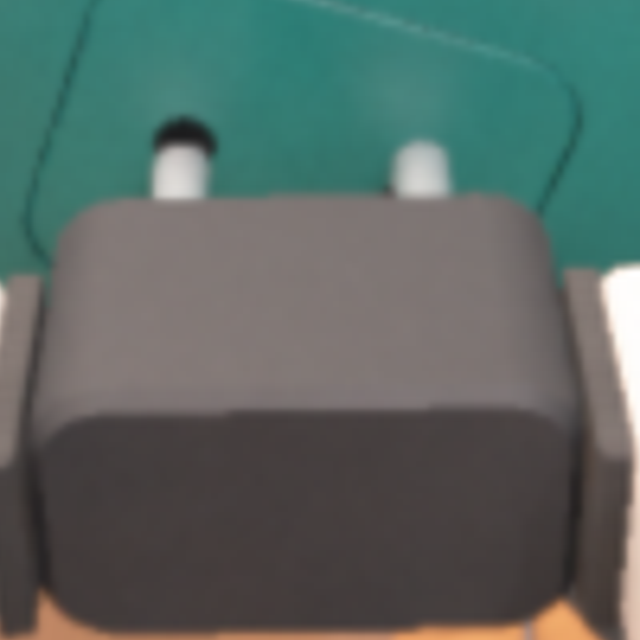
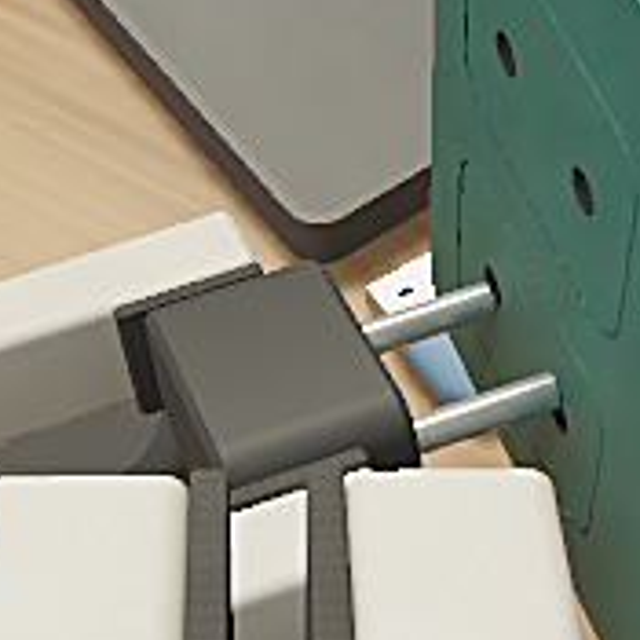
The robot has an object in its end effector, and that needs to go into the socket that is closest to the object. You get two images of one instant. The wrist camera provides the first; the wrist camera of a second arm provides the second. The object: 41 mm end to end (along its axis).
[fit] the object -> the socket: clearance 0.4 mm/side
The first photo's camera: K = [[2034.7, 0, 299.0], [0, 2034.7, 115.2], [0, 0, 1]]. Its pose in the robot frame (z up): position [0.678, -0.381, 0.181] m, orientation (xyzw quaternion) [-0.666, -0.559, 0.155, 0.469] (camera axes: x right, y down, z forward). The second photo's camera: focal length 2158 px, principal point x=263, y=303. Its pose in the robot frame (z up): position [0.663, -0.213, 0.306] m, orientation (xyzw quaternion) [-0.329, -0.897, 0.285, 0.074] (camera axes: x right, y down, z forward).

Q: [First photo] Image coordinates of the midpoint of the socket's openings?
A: x=298, y=174
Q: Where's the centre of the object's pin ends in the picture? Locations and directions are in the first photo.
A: x=301, y=163
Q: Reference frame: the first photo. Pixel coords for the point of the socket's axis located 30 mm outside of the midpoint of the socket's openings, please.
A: x=301, y=425
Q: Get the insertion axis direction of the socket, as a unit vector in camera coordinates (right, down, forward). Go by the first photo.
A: [-0.01, -0.54, 0.84]
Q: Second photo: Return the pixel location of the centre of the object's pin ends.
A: x=523, y=342
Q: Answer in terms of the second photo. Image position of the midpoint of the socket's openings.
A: x=524, y=348
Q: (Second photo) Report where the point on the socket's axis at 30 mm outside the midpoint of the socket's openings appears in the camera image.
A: x=283, y=429
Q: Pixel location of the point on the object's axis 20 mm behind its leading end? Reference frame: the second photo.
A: x=362, y=396
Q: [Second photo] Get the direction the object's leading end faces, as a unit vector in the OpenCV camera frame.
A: [0.94, -0.31, 0.15]
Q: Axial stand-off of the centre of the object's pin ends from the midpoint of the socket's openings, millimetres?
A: 0.1 mm
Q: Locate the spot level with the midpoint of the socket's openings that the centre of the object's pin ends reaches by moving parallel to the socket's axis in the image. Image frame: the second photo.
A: x=524, y=341
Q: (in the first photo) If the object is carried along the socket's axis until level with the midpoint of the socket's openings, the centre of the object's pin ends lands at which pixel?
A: x=301, y=162
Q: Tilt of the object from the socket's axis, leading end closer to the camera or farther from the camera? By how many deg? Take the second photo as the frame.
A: 0°
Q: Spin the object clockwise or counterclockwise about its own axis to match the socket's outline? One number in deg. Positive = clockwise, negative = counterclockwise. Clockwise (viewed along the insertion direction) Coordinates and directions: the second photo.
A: 19
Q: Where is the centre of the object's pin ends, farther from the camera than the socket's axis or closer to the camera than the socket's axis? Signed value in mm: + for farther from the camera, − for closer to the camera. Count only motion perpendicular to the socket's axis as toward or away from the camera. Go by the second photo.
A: -1.0
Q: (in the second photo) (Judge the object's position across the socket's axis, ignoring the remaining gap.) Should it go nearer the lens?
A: No
